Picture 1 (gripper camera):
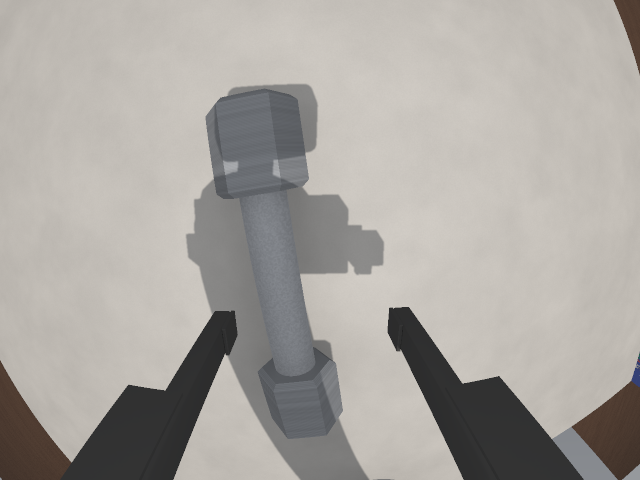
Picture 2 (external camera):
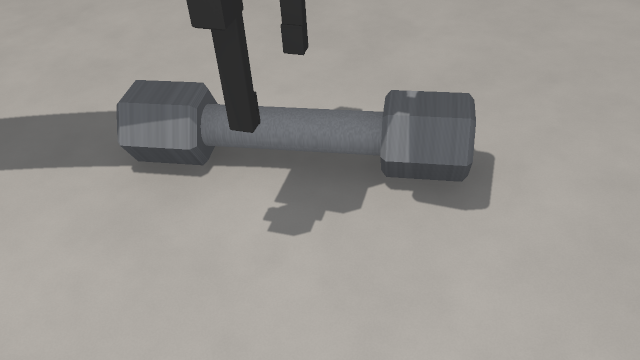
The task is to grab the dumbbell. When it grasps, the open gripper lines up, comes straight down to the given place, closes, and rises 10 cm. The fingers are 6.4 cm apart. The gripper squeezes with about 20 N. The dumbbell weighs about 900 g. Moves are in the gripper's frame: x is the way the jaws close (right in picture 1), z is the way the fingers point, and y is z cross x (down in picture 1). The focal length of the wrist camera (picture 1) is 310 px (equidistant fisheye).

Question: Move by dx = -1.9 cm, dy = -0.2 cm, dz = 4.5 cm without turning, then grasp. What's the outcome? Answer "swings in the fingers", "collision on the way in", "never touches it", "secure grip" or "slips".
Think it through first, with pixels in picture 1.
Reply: Open fingertips: (220, 281) and (334, 280)
Their height above the table: 1.3 cm
Way in: clear.
The fingers overlap it by 1.9 cm from their tips.
Width at the pads: 2.5 cm
Once gripped, the pads press on it about 5° from head-on.
Weight: about 900 g
Center of mass: (279, 286), 0.1 cm horizontally from the middle of where it's gripped
The pads can hold that.
Answer: secure grip
